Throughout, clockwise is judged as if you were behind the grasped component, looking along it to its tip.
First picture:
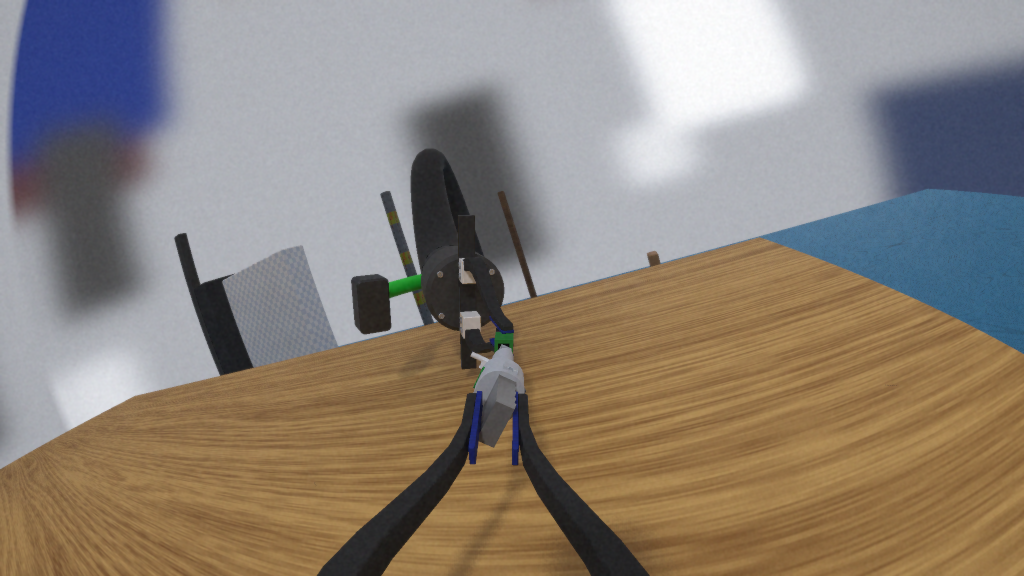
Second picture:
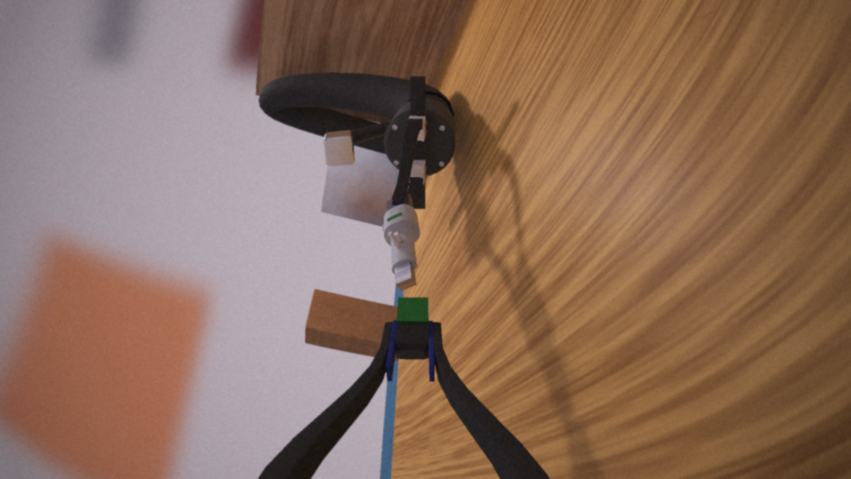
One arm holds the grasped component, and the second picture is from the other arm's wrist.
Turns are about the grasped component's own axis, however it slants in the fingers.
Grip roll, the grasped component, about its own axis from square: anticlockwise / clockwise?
Clockwise
